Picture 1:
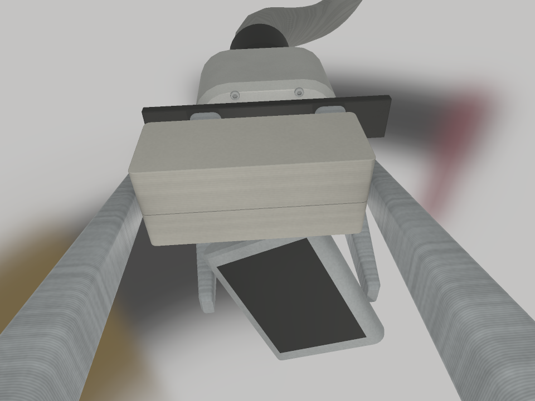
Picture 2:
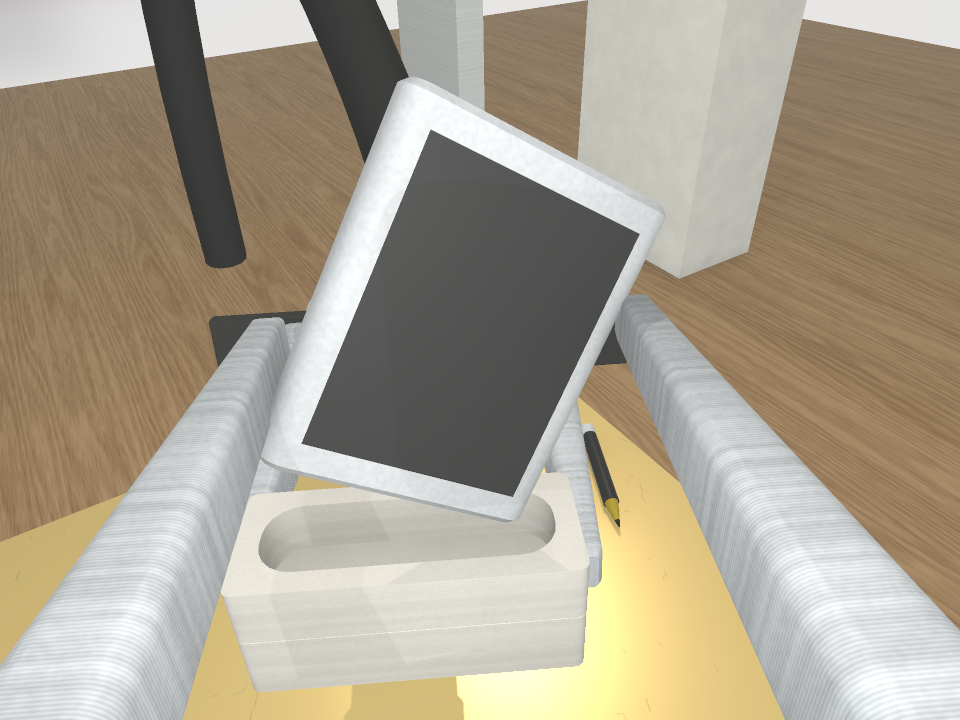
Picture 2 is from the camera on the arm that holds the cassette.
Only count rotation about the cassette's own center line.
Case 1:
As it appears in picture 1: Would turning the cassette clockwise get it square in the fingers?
no
